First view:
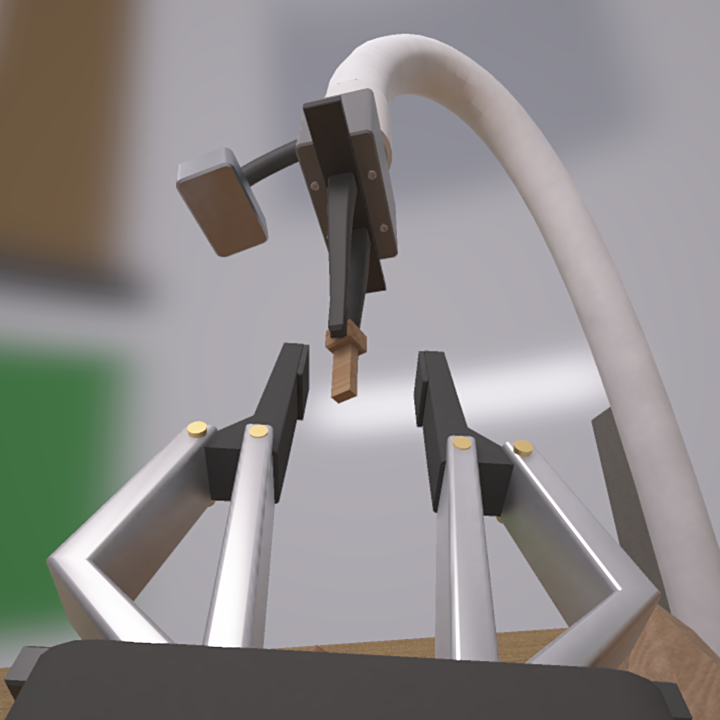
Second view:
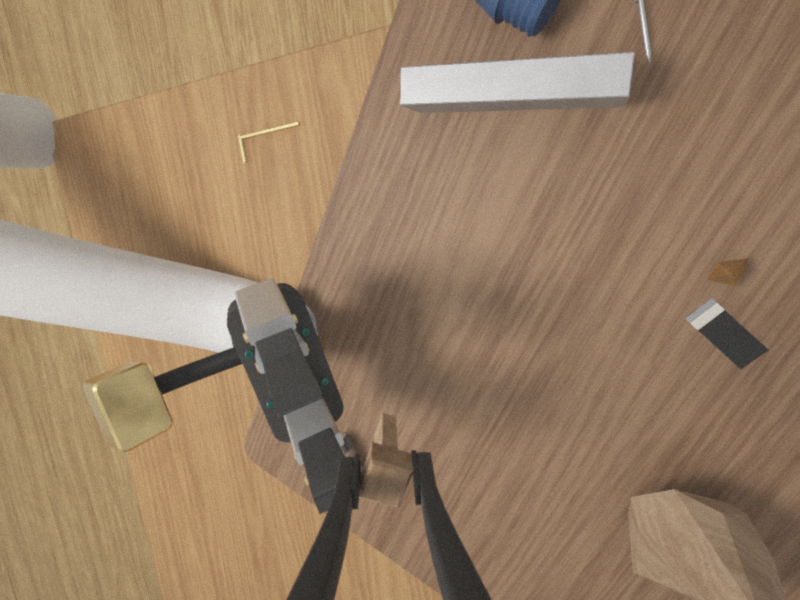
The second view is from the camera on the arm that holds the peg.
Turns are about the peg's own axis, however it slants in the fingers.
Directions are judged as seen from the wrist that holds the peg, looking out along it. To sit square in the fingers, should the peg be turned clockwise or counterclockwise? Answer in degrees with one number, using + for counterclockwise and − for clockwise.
22

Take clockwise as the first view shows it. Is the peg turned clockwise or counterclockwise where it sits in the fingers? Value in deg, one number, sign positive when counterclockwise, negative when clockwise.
22

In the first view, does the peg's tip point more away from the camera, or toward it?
Toward
